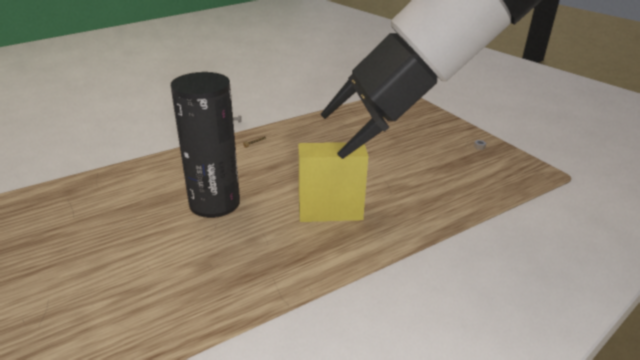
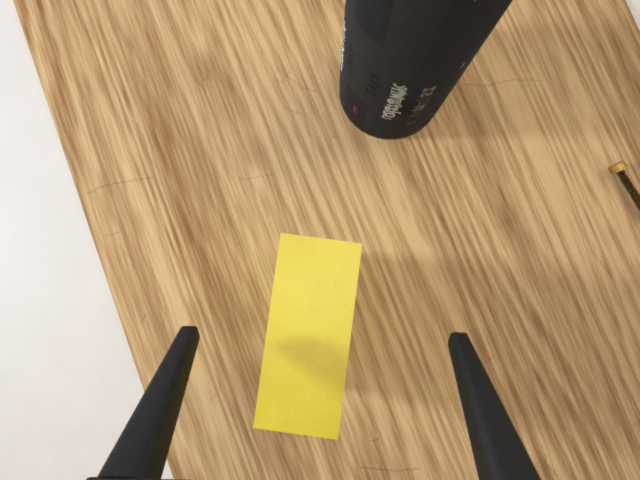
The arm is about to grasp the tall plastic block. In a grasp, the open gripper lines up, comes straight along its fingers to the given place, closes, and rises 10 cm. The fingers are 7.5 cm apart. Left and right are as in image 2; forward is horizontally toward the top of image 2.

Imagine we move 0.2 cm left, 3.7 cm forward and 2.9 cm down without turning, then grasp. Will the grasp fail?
No
